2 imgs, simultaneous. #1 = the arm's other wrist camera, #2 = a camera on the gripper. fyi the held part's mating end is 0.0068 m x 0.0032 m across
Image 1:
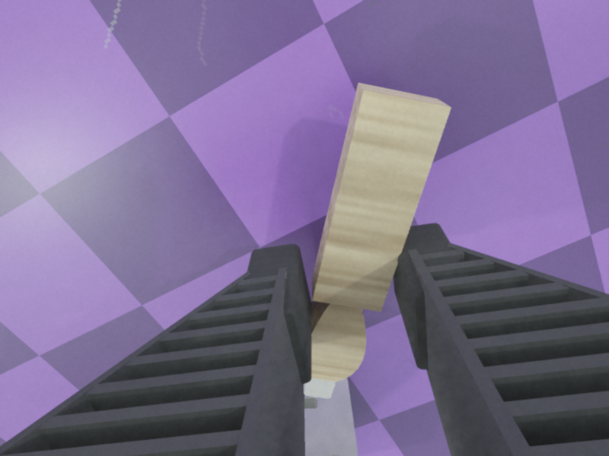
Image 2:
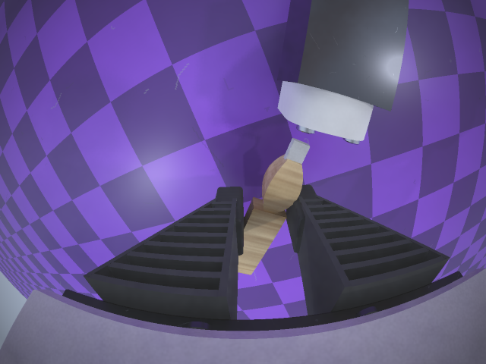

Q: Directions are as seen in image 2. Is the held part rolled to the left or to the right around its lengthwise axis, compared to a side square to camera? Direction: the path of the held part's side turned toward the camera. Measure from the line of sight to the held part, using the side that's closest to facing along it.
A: Right
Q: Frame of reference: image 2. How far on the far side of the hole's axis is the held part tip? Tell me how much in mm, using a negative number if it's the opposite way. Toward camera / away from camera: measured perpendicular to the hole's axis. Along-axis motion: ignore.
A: -5
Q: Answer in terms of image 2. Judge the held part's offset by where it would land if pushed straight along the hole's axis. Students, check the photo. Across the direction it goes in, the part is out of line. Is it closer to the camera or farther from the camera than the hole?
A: Closer
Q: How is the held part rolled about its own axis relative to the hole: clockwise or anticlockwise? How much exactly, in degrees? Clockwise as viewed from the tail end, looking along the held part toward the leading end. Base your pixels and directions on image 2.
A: 1.8° clockwise
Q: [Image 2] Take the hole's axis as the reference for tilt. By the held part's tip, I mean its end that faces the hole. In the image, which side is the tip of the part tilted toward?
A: Right
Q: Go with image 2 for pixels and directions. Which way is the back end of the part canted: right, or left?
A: It's canted left.
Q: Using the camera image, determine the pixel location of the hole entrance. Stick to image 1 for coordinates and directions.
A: x=303, y=402
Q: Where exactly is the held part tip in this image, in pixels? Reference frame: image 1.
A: x=317, y=392
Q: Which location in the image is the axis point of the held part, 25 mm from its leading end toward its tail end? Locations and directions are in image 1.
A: x=340, y=312
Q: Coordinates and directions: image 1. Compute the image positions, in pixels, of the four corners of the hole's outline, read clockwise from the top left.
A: x=290, y=397, x=316, y=396, x=317, y=407, x=290, y=408
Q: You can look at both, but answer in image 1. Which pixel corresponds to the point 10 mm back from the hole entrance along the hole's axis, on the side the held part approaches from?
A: x=303, y=375
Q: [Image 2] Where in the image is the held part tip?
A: x=301, y=142
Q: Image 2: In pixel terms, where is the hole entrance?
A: x=312, y=117
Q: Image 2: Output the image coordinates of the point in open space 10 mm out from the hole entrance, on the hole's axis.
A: x=306, y=142
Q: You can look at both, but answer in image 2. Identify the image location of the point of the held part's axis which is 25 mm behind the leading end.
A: x=274, y=197
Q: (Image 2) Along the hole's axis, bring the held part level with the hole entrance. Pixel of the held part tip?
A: x=307, y=118
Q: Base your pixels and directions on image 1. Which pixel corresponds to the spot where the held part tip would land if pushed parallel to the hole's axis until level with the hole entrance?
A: x=316, y=416
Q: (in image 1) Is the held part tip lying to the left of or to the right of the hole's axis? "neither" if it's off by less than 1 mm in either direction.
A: Right
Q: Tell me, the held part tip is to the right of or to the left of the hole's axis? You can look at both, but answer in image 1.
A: Right
